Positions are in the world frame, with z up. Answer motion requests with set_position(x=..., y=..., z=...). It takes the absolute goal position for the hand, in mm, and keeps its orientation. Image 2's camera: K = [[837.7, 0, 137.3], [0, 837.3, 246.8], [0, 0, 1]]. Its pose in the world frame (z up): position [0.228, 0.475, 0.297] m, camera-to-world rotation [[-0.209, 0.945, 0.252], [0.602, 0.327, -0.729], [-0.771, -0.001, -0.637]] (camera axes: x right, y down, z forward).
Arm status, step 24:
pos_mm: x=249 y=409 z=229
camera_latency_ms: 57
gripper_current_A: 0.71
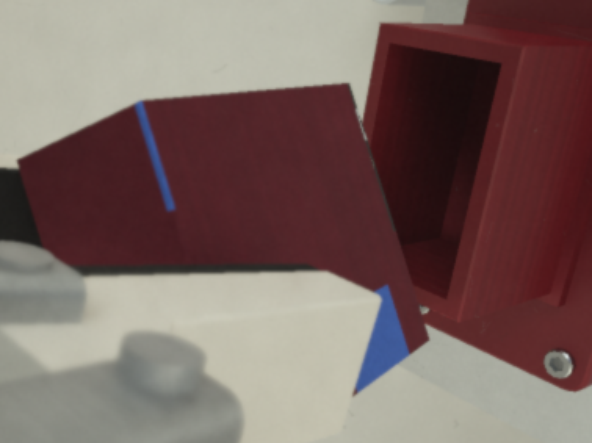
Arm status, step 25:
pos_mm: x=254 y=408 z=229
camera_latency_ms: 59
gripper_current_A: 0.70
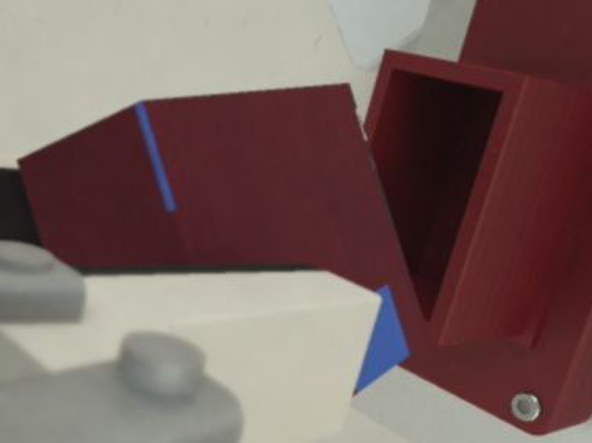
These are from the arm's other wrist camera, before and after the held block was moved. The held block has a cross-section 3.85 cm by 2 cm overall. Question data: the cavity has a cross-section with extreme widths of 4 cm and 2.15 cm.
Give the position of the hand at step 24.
x=249 y=409 z=229
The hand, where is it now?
x=254 y=408 z=229
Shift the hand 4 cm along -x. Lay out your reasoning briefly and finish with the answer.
Now at x=254 y=408 z=229
Move by x=-40 y=0 z=0
x: 254 - 40 = 214
y: 408 + 0 = 408
z: 229 + 0 = 229
=> set_position(x=214, y=408, z=229)
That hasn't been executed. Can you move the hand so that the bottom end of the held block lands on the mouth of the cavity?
set_position(x=249, y=403, z=202)
